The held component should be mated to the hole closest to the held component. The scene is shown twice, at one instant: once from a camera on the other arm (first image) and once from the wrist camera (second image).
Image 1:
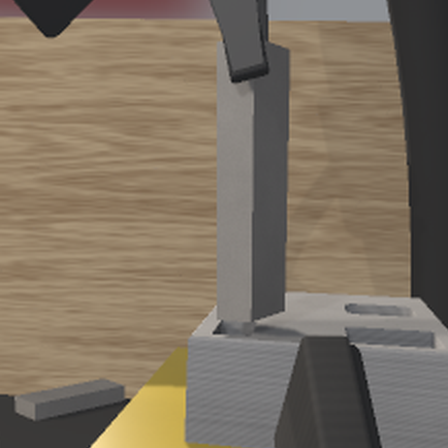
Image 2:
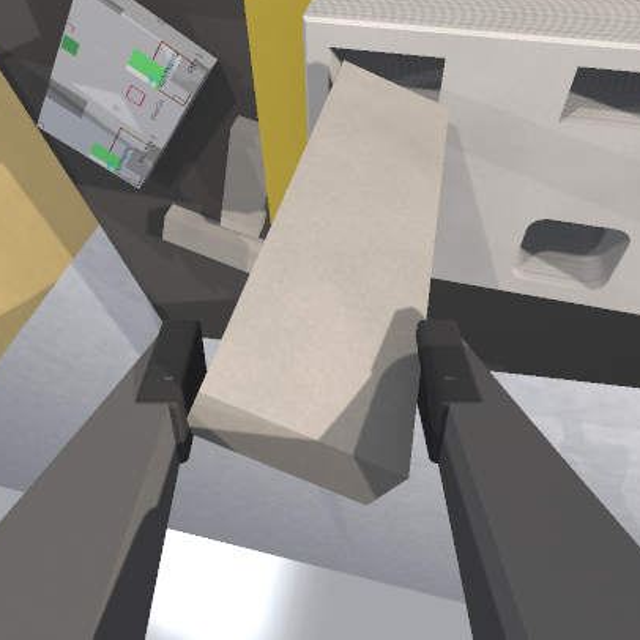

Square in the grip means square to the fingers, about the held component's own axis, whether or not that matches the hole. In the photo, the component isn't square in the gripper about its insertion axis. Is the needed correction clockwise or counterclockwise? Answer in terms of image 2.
Counterclockwise

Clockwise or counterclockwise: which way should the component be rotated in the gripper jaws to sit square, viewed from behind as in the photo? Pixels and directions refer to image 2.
Counterclockwise

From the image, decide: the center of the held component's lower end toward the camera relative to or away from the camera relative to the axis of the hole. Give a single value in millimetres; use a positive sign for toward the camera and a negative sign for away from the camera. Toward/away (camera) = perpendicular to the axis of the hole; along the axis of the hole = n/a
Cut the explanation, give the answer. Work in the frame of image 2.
-5.4

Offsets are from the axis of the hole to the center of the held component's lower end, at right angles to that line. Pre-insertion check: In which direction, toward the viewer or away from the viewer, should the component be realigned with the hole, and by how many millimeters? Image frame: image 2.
Toward the viewer, 5.4 mm

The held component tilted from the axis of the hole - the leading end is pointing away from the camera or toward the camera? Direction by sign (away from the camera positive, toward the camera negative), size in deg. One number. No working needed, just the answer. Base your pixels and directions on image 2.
2.7

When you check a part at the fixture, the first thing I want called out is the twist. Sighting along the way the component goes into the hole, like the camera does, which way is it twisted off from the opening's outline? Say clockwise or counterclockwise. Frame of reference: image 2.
clockwise

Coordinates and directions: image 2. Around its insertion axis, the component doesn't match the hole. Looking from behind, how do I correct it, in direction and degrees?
Counter-clockwise by 20.9°
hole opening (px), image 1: x=235, y=327
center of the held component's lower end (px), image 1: x=251, y=315
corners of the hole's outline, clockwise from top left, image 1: x=221, y=319, x=257, y=321, x=251, y=336, x=211, y=333
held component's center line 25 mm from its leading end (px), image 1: x=252, y=249
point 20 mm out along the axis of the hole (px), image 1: x=238, y=275
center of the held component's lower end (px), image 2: x=385, y=105
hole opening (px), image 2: x=383, y=77
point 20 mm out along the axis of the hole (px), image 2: x=370, y=118
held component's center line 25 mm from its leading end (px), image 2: x=370, y=159
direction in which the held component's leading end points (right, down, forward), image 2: [0.24, -0.66, 0.71]
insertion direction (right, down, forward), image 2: [0.25, -0.69, 0.68]
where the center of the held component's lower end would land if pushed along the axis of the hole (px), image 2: x=388, y=96
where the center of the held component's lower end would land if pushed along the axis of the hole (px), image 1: x=251, y=327

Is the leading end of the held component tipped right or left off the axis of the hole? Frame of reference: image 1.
right

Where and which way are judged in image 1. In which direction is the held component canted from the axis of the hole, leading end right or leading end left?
right
